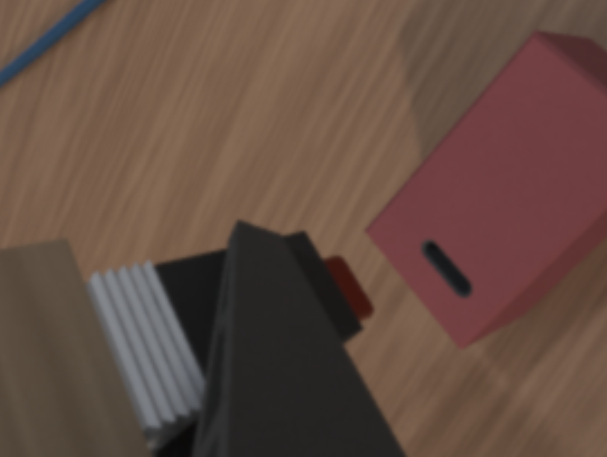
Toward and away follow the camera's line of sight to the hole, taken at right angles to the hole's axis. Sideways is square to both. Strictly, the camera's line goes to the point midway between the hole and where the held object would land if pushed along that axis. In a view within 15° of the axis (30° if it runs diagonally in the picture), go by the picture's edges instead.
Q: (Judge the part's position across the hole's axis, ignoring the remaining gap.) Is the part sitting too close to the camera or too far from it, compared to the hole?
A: Too far
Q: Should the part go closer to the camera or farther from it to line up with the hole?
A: Closer
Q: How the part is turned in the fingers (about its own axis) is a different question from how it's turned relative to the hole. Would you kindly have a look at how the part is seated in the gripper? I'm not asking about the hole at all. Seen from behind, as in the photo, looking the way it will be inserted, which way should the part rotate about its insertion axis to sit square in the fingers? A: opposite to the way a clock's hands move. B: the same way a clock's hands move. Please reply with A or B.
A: A
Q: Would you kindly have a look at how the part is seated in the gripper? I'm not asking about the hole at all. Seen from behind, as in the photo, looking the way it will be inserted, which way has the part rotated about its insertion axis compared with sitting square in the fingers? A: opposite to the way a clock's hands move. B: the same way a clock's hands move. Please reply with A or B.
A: B
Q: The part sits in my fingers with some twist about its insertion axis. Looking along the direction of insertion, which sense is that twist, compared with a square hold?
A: Clockwise
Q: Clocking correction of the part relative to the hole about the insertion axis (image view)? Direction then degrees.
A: CCW 7 deg
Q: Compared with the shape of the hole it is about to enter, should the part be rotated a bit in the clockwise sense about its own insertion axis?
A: No
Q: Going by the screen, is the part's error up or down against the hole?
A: The error is up on the screen.
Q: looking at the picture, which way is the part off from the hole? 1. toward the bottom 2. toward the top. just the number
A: 2
